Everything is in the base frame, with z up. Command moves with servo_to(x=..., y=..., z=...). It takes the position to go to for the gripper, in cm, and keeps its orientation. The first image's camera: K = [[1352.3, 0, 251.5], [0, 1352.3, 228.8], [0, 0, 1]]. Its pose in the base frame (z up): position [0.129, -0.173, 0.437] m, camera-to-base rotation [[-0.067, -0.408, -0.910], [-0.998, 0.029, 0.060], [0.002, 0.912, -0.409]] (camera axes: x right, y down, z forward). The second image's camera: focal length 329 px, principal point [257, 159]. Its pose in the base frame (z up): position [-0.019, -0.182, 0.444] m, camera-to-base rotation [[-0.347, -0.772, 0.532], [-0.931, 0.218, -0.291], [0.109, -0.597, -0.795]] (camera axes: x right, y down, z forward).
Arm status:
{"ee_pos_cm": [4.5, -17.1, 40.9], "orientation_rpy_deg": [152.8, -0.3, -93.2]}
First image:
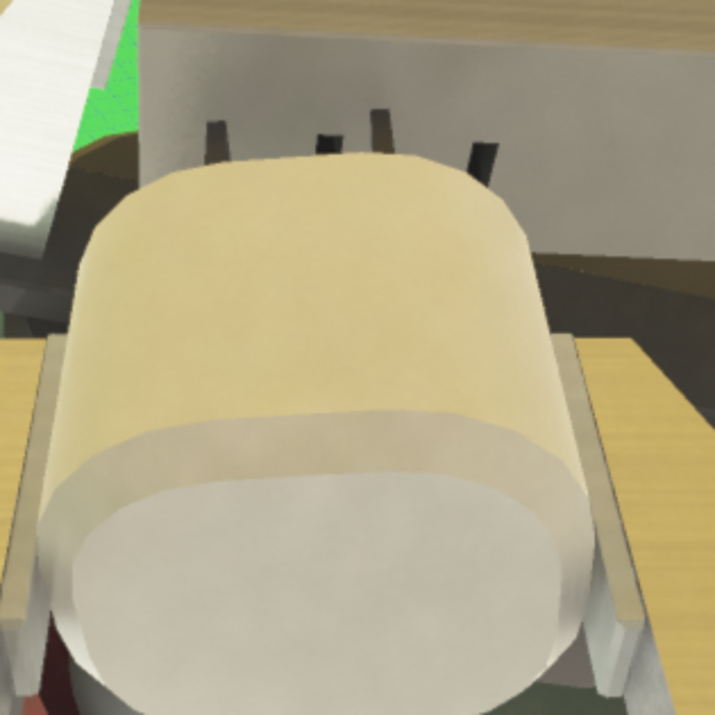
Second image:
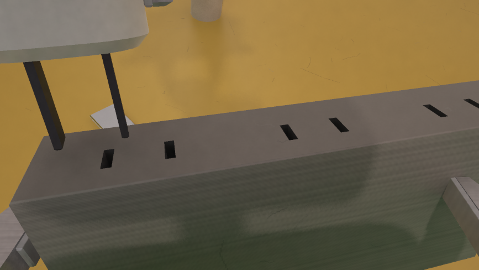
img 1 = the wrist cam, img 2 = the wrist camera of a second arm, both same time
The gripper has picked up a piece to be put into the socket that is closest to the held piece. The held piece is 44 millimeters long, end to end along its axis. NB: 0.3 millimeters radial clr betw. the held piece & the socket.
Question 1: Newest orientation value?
[152.8, -0.3, -93.2]
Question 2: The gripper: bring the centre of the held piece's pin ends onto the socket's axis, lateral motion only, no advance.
servo_to(x=4.0, y=-17.9, z=41.1)
